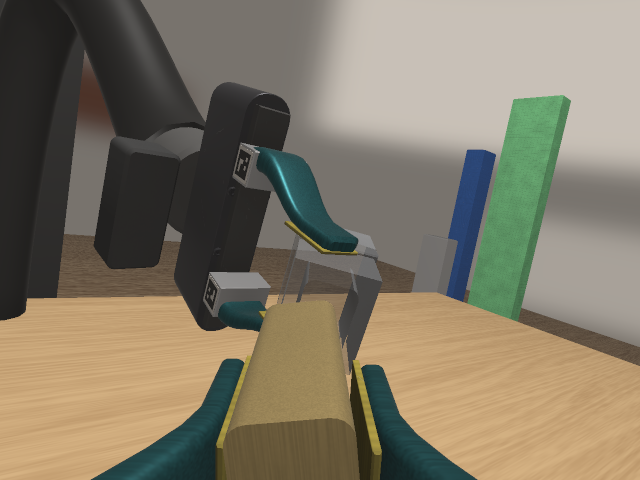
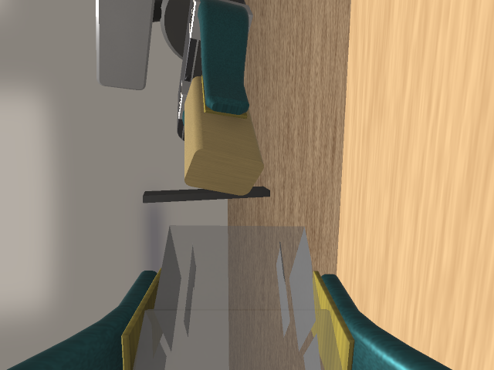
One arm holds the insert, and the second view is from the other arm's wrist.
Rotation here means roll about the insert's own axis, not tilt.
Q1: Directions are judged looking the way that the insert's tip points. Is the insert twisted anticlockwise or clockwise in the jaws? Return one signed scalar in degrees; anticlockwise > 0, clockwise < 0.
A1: 7.9
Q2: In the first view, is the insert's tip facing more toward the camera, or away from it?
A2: Away
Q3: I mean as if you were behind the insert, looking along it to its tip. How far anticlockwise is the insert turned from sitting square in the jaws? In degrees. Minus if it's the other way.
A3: 7.9
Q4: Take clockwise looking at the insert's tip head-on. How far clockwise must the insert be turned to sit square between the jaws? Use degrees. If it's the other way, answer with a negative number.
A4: -7.9
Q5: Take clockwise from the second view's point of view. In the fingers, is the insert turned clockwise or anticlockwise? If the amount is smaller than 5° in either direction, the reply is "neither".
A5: Clockwise
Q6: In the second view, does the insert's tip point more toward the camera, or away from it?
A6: Toward
